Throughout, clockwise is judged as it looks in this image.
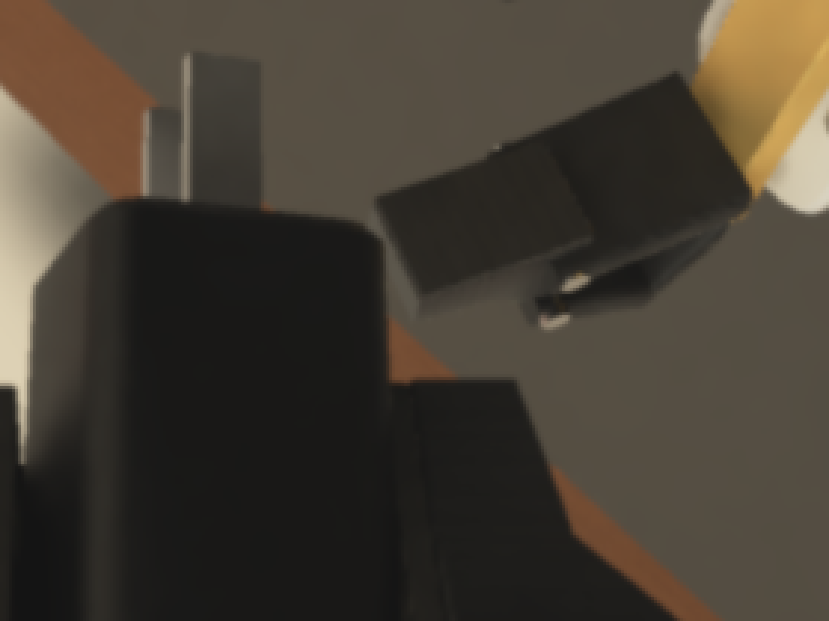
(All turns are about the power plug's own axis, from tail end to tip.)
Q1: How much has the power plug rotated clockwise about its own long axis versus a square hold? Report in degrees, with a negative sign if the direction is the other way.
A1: 14

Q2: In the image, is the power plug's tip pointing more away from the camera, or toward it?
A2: away
